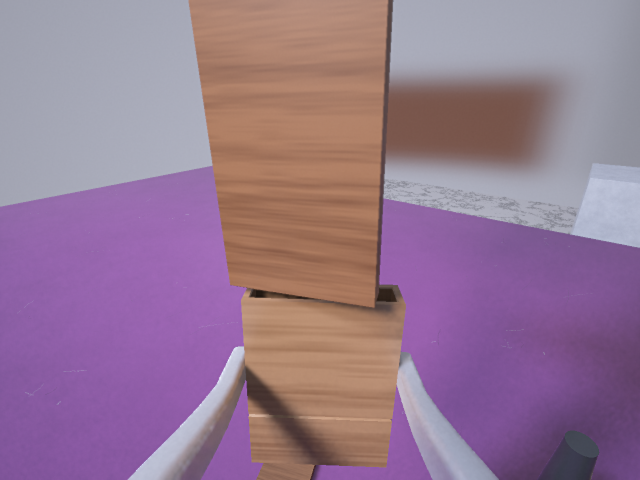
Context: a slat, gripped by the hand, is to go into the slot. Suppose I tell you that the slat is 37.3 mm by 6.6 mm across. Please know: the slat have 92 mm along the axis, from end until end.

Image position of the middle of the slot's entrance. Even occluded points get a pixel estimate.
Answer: (323, 292)
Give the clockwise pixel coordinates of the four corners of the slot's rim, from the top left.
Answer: (255, 283), (392, 287), (397, 301), (249, 297)
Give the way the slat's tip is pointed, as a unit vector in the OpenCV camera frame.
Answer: [0.02, 0.92, 0.39]
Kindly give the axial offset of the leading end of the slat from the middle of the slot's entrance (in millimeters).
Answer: 3.5 mm
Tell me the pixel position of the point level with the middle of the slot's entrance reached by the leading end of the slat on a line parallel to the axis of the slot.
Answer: (302, 301)
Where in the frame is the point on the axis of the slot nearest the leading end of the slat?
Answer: (323, 280)
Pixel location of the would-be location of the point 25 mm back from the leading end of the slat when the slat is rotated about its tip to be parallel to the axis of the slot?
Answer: (302, 190)
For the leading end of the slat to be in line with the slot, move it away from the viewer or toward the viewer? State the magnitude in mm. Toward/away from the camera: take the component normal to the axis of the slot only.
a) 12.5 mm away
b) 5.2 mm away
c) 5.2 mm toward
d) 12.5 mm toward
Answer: b
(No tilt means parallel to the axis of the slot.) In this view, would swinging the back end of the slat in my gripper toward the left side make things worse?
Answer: Yes
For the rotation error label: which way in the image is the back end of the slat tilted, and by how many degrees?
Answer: Left, 3°
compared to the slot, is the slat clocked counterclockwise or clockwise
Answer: clockwise
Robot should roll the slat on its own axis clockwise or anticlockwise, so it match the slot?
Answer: anticlockwise
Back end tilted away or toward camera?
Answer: toward
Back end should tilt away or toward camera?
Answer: away
